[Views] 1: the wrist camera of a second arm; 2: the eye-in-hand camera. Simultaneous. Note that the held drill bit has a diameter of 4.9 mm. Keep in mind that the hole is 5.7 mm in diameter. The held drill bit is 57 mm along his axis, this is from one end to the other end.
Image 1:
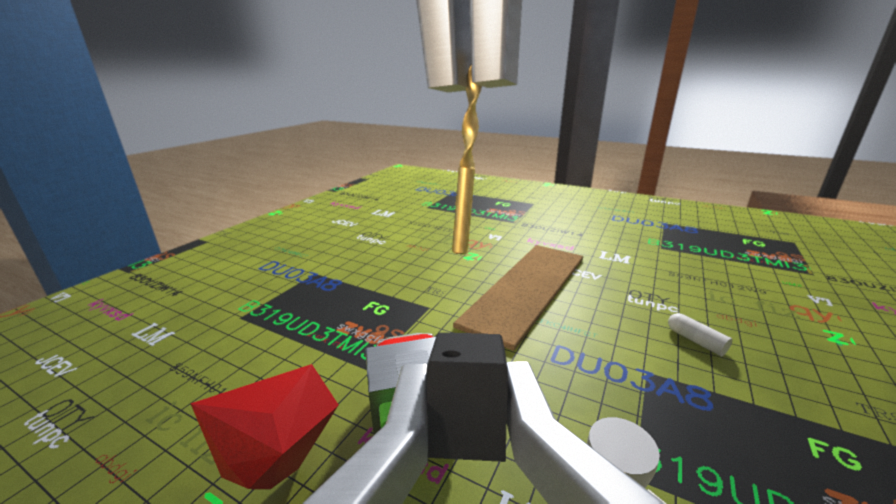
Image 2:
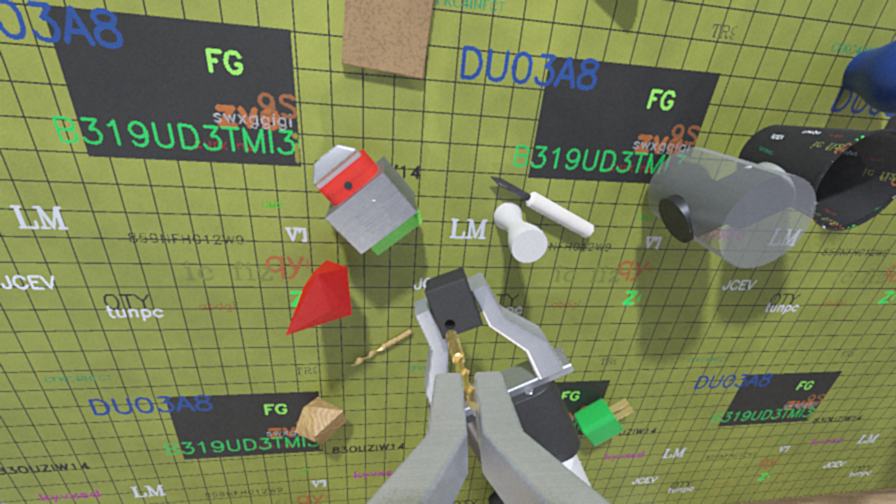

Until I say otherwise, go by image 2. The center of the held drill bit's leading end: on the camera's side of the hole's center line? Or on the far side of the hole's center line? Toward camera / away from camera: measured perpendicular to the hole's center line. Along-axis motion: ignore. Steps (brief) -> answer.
Image 2: leading end at (451, 334), hole at (450, 324)
Image 1: leading end at (459, 253), hole at (451, 354)
Let g be the gap along the axis, d the offset away from image 2's camera, and s the offset to the right in image 2
s ≈ 0.3 mm
In image 2 it looks 4.4 mm out along the axis: 0.34 g + 0.94 d = 4.4
In image 1 it looks 29.6 mm out along the axis: 0.93 g - 0.34 d - 0.12 s = 29.6
Solving: g = 29.7 mm, d = -6.0 mm
Answer: Camera's side
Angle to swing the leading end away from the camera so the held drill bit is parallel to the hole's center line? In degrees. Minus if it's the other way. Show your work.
If it were straight, the held drill bit would be seen about 21° from end-on
It's seen about 23° from end-on
Its rear end leans 23 - 21 = 2° away from the camera, so its leading end points towards the camera
Answer: 2
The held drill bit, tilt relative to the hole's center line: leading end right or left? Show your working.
Leading end at (451, 334)
50 mm back along its center line: (468, 393)
If it were straight, that would be at (455, 391)
The difference has a component of 13.4 px right
At about 3.1 px/mm, that's 13.4 / 3.1 = 4.3 mm
Its rear end leans asin(4.3 / 50) = 5° that way, so its leading end points left
Answer: Left
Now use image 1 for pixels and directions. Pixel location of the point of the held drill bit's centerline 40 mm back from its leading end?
(471, 115)
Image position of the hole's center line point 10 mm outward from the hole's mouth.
(451, 321)
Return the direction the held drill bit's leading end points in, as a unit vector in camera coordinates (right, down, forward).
[-0.08, 0.98, 0.17]
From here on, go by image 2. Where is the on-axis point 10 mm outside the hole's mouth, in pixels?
(450, 331)
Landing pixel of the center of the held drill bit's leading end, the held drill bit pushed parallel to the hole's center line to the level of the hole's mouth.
(449, 313)
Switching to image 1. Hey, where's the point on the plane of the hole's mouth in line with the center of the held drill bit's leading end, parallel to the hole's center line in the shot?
(458, 347)
